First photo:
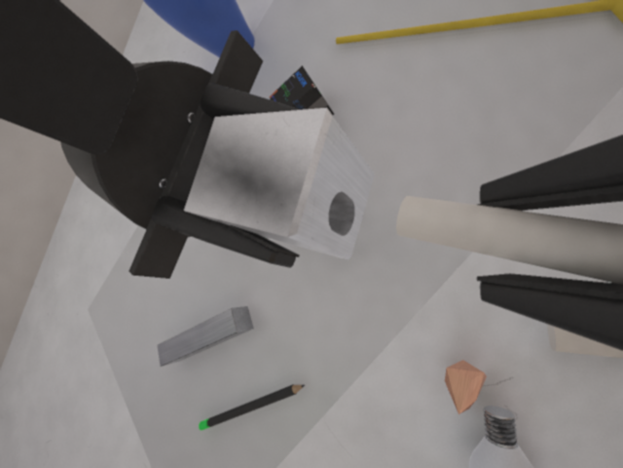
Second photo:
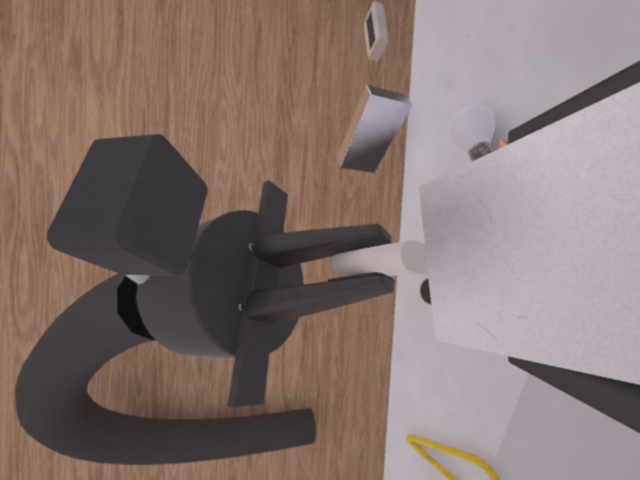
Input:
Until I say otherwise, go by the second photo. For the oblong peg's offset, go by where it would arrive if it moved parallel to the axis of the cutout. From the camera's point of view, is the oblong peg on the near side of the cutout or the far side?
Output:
The near side.
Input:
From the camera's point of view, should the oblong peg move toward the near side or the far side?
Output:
Toward the far side.
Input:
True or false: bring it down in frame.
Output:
False
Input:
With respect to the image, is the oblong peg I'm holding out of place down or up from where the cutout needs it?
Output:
down
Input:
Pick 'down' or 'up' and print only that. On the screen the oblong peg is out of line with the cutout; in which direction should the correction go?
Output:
up
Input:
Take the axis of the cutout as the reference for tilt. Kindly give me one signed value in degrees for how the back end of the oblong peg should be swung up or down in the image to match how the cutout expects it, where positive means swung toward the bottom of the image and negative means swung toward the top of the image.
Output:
+2°
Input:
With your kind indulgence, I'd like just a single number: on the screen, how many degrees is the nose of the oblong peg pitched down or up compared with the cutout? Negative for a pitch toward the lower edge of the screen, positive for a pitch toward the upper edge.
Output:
-2°
